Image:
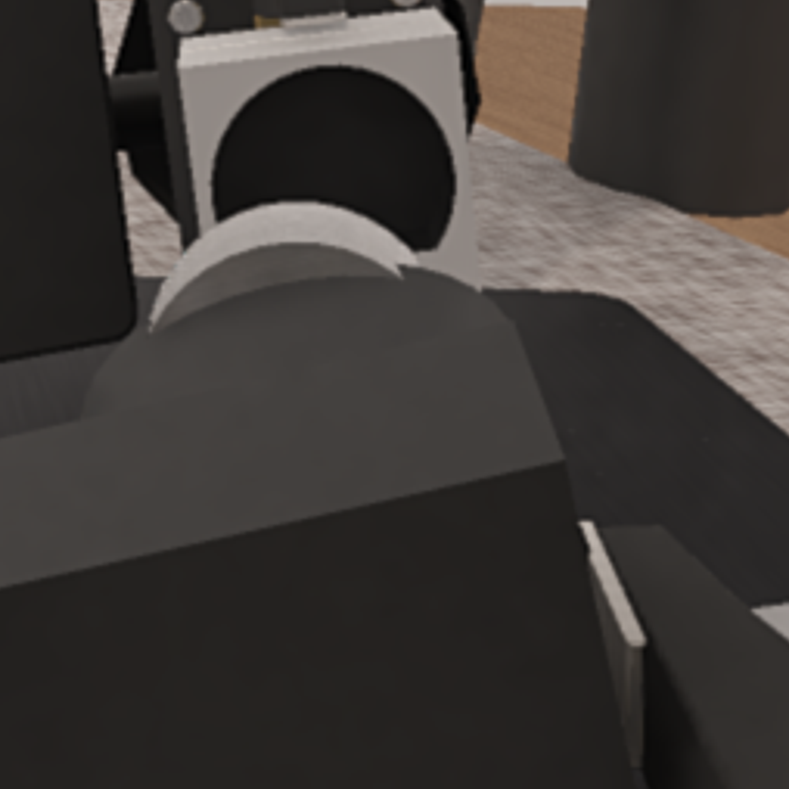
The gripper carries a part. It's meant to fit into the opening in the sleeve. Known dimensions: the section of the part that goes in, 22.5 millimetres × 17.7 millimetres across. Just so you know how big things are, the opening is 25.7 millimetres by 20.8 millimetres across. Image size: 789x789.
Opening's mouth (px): [333, 187]
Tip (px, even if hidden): [298, 345]
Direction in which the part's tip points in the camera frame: [-0.01, -0.28, 0.96]
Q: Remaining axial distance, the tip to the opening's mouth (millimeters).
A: Hard to tell from nearly end-on: roughly 49 to 72 mm. A look from the side would help.
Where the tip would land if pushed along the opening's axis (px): [276, 186]
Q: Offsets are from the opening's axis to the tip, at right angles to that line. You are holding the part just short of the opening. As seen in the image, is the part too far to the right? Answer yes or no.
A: No
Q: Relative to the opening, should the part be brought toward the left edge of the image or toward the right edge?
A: It should be brought toward the right edge.
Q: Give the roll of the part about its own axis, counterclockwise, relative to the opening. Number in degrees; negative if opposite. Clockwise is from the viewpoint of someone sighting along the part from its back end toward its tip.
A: 7
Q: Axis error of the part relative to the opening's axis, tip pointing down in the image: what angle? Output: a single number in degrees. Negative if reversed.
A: 0
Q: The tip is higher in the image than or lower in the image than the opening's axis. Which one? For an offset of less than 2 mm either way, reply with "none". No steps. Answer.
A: none
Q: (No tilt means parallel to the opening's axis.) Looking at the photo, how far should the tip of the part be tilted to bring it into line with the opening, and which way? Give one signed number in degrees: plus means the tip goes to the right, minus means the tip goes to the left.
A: -2°
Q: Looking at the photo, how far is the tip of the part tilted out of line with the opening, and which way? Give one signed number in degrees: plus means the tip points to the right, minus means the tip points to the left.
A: 2°
